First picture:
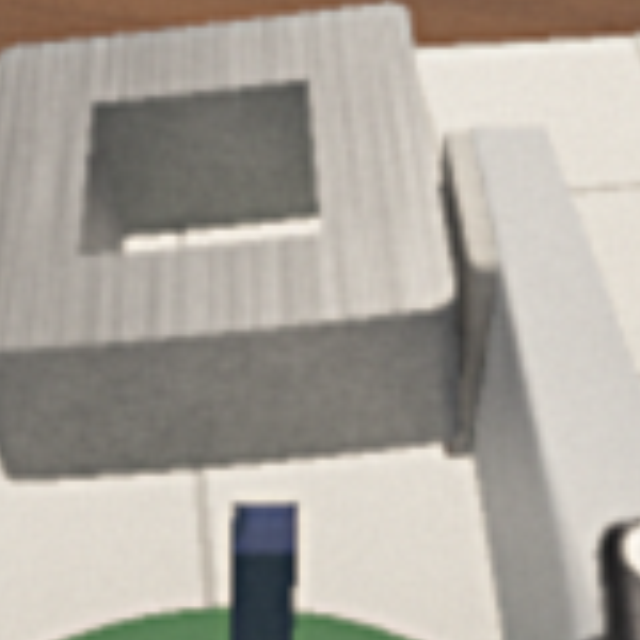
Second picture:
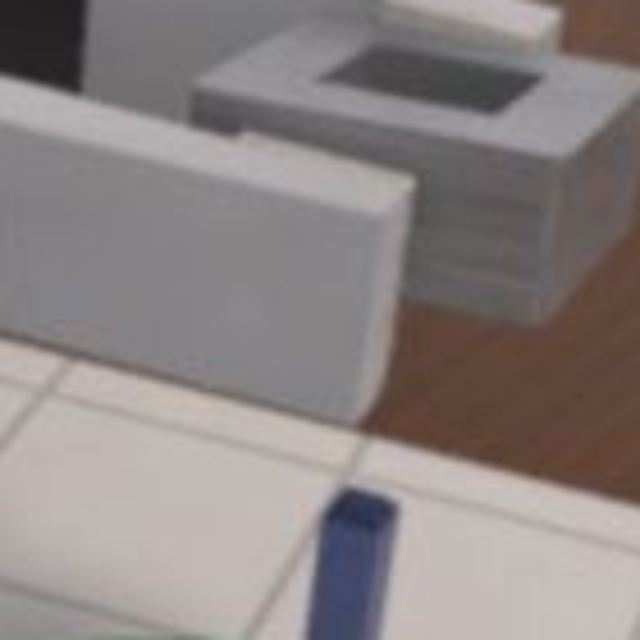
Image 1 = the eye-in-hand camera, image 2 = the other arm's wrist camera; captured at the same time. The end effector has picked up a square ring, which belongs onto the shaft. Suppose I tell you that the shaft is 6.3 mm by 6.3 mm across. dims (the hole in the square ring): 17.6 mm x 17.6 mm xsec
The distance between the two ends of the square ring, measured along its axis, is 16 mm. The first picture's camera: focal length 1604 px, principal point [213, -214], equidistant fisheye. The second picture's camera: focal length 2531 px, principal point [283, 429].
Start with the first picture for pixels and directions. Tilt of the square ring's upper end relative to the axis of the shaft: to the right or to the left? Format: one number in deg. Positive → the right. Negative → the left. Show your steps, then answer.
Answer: Lower end at [227, 302]
10 mm back along its center line: [209, 216]
If it were straight, that would be at [227, 210]
The difference has a component of 17.9 px to the left
At about 12.83 px/mm, that's 17.9 / 12.83 = 1.4 mm
Its upper end leans asin(1.4 / 10) = 8° that way, so its lower end points to the right
Answer: -8
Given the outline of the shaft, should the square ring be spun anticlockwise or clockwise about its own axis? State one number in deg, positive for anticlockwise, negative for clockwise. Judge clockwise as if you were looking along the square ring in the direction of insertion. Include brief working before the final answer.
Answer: Across its lower end, its midline runs from [18, 321] to [440, 278]
Matched to the shaft, that would run from [18, 318] to [440, 280]
So it's rolled about 1° anticlockwise
Answer: -1
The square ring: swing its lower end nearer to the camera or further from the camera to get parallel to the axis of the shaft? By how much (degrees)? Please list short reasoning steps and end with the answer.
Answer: Lower end at [227, 302]
10 mm back along its center line: [209, 216]
If it were straight, that would be at [227, 210]
The difference has a component of 5.6 px nearer to the camera
At about 8.14 px/mm, that's 5.6 / 8.14 = 0.7 mm
Its upper end leans asin(0.7 / 10) = 4° that way, so its lower end points further from the camera
Answer: Nearer, 4°
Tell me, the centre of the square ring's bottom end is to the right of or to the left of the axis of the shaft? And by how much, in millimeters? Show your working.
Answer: Lower end at [227, 302], shaft at [264, 517]
Gap along the axis ≈ 27.9 mm
Pushed straight on, it lands at [225, 516]
Its miss has a component of 39.4 px to the left
Scale that way ≈ 10.81 px/mm
Offset = 39.4 / 10.81 = 3.6 mm
Answer: Left, 3.6 mm
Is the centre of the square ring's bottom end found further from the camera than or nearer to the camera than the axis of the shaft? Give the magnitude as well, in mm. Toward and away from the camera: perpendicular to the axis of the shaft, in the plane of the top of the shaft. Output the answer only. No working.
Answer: 0.0 mm
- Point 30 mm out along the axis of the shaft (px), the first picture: [272, 285]
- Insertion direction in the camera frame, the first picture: [0.00, 0.91, 0.42]
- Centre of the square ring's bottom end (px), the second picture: [413, 237]
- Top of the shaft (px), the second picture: [363, 498]
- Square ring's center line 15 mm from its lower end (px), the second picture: [432, 85]
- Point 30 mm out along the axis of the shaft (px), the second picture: [402, 232]
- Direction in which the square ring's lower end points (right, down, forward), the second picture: [-0.10, 0.92, 0.39]
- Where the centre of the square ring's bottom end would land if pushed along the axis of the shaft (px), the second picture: [376, 481]
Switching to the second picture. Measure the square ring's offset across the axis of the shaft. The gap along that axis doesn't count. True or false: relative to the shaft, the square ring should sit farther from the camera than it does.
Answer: False
